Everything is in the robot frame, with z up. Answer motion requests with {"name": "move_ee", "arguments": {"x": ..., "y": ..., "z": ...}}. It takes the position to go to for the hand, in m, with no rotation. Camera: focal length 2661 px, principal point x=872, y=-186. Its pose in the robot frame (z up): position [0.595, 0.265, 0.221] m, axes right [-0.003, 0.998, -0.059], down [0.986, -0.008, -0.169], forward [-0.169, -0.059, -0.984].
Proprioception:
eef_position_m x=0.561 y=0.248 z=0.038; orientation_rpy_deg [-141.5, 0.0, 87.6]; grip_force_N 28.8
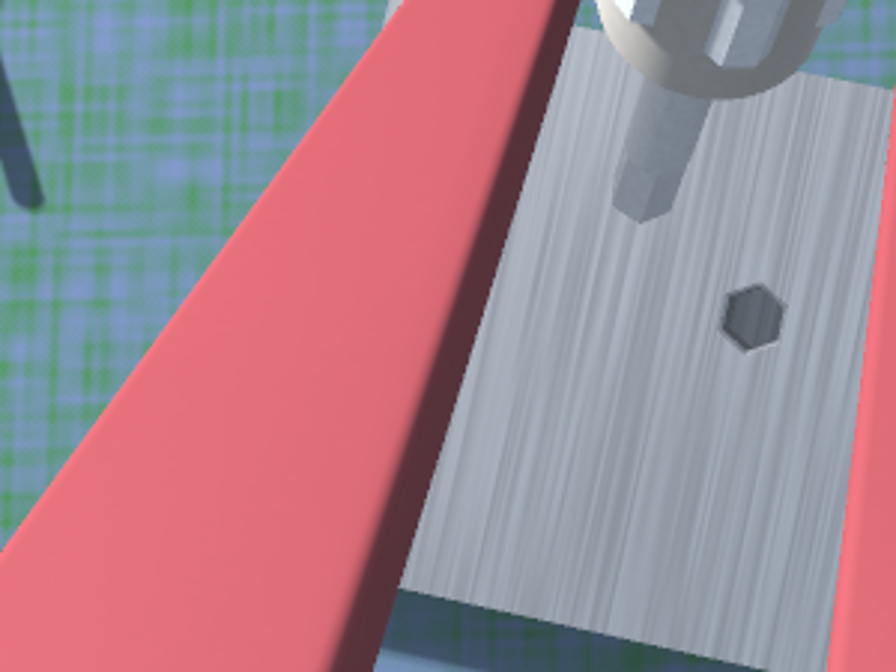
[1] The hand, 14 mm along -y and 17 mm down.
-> {"name": "move_ee", "arguments": {"x": 0.561, "y": 0.234, "z": 0.021}}
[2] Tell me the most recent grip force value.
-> 28.8 N
